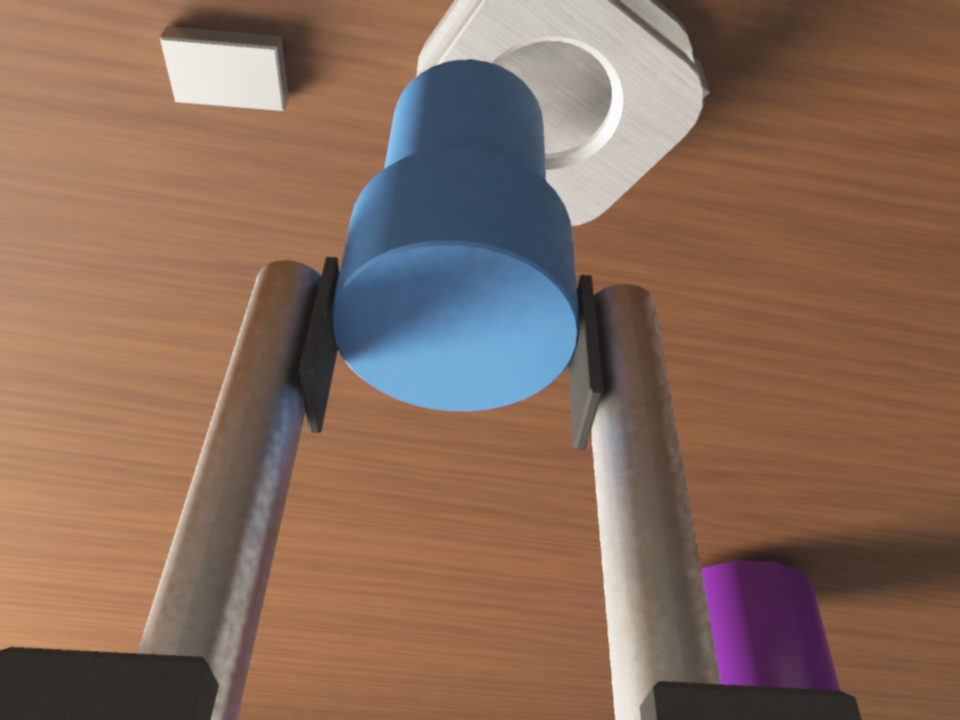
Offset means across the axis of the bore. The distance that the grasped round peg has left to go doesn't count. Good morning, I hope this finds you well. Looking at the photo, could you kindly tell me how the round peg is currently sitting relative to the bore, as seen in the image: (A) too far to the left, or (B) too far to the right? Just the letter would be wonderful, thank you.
A
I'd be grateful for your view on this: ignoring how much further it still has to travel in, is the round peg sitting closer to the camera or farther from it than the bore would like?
closer
